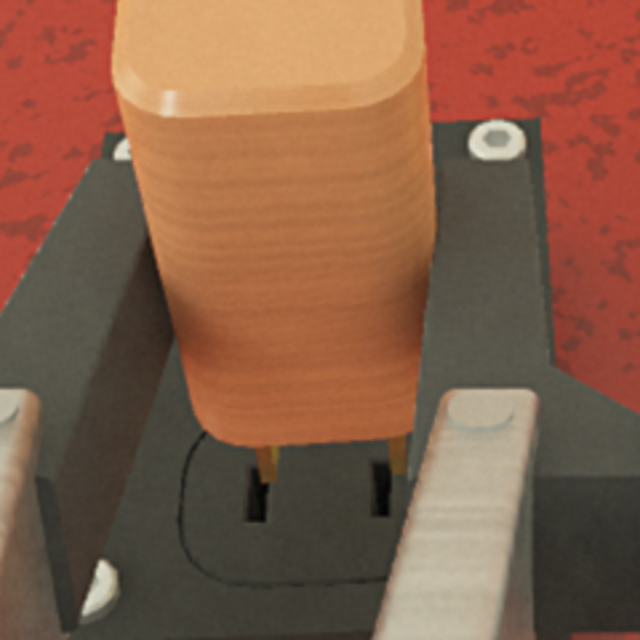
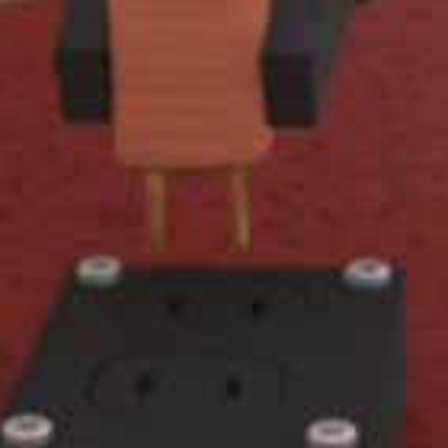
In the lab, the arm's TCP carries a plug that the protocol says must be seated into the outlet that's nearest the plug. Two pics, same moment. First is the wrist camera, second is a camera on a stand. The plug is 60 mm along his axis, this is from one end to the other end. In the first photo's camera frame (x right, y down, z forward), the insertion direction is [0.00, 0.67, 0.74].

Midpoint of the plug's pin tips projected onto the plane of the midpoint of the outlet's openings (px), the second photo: x=200, y=301
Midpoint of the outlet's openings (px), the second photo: x=214, y=305
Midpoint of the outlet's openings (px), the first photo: x=319, y=489

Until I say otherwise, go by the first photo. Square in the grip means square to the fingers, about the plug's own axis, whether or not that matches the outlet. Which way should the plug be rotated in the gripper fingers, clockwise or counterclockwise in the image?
Clockwise

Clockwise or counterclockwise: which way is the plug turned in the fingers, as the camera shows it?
counterclockwise
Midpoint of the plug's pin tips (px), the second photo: x=198, y=249
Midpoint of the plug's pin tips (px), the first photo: x=335, y=454
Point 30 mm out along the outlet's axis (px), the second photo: x=207, y=121
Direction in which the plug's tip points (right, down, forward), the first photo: [-0.01, 0.65, 0.76]

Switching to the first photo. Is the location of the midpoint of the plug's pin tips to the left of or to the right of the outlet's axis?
Right

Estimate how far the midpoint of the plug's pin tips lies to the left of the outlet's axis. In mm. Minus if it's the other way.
-2.1

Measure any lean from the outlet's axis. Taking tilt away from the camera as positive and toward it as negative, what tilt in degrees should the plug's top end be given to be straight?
+2.0°

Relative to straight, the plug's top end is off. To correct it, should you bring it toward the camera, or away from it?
away

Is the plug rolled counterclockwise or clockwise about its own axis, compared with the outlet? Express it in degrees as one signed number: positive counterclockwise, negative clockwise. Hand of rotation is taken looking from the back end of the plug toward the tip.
1.8

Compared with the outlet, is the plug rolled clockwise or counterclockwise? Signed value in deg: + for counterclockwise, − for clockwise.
1.8
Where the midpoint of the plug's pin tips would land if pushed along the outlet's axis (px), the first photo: x=342, y=503
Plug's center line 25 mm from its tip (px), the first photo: x=311, y=296
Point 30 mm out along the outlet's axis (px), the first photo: x=288, y=300
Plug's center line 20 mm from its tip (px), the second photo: x=193, y=124

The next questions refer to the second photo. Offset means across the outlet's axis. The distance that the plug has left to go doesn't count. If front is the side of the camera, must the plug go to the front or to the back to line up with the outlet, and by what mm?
To the front, 2.2 mm.

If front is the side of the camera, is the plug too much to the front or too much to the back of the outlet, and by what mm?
Too much to the back, 2.2 mm.
